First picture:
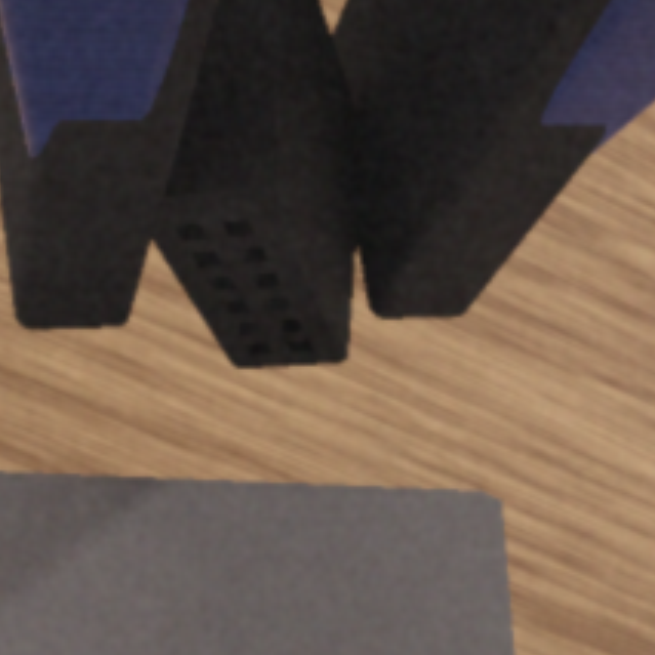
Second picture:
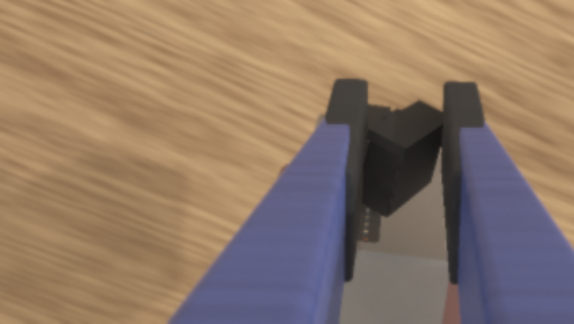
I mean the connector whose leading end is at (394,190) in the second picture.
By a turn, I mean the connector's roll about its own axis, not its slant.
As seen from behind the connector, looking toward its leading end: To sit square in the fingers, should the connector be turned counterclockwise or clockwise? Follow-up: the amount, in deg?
counterclockwise, 29°
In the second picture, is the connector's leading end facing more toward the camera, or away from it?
away
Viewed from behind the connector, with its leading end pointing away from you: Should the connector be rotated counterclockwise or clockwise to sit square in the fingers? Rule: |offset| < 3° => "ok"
counterclockwise
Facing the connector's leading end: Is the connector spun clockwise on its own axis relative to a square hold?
no
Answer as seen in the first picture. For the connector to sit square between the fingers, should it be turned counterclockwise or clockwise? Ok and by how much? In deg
clockwise, 29°
